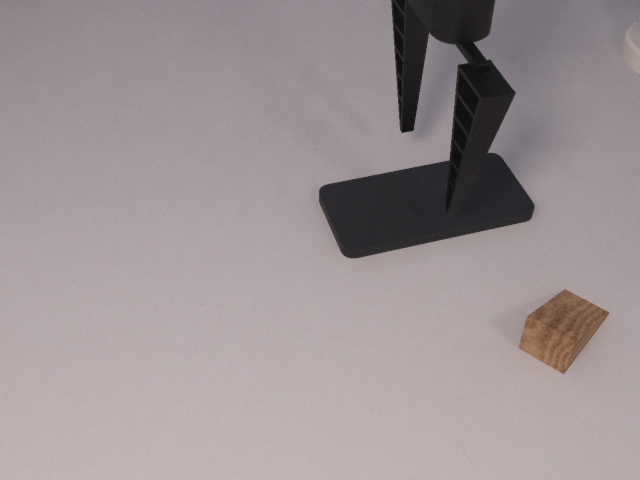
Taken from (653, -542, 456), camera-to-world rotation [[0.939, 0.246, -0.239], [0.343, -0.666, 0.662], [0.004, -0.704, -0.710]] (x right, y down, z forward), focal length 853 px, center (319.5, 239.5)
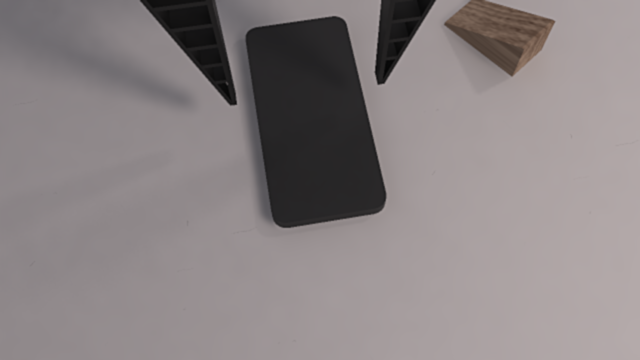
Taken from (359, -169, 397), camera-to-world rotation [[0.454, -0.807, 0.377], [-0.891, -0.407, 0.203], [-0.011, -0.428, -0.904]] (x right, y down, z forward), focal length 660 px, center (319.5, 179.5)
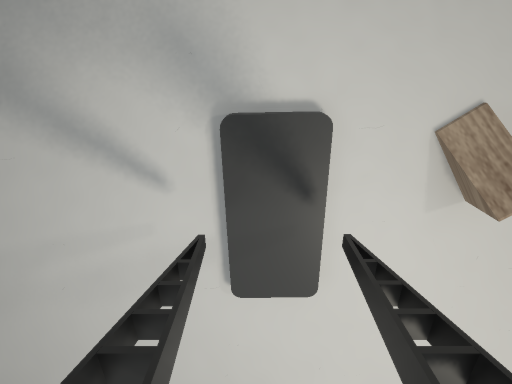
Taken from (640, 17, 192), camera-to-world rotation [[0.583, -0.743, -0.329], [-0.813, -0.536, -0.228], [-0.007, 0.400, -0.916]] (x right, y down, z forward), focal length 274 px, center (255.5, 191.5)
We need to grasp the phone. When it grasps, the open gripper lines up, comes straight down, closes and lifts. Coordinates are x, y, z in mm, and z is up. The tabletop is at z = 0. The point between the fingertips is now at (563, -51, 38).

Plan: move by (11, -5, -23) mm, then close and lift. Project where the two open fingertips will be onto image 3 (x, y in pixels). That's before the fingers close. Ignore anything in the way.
(224, 216) and (348, 215)

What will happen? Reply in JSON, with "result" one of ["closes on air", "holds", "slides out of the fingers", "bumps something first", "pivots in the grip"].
{"result": "closes on air"}
